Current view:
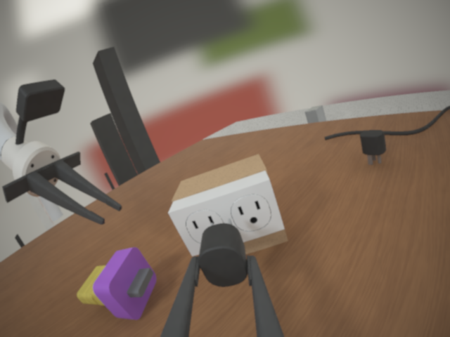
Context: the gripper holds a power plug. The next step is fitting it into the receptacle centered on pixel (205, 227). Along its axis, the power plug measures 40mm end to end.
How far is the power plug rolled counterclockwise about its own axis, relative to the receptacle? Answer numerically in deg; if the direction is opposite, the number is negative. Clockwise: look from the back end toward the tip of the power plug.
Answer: -3

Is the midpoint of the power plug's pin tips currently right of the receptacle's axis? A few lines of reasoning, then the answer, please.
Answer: Tip at [224, 229], receptacle at [205, 227]
Gap along the axis ≈ 9.3 mm
Pushed straight in, it lands at [224, 222]
Its miss has a component of 17.9 px right
Scale that way ≈ 1.34 px/mm
Offset = 17.9 / 1.34 = 13.4 mm
Answer: Yes

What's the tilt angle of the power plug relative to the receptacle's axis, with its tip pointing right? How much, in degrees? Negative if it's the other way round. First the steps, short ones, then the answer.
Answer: Tip at [224, 229]
30 mm back along its center line: [223, 257]
If it were straight, that would be at [223, 257]
The difference has a component of 0.0 px left
At about 1.68 px/mm, that's 0.0 / 1.68 = 0.0 mm
Its back end leans asin(0.0 / 30) = 0° that way
Answer: 0

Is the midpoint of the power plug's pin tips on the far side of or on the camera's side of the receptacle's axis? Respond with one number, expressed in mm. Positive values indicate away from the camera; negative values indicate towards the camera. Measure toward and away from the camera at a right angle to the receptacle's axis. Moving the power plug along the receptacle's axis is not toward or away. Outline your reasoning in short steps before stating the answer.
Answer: Tip at [224, 229], receptacle at [205, 227]
Gap along the axis ≈ 9.3 mm
Pushed straight in, it lands at [224, 222]
Its miss has a component of 6.5 px towards the camera
Scale that way ≈ 1.12 px/mm
Offset = 6.5 / 1.12 = 5.8 mm
Answer: -5.8
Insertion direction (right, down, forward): [0.01, -0.32, 0.95]
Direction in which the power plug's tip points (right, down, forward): [0.01, -0.32, 0.95]
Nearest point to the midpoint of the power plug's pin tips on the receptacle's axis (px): [204, 234]
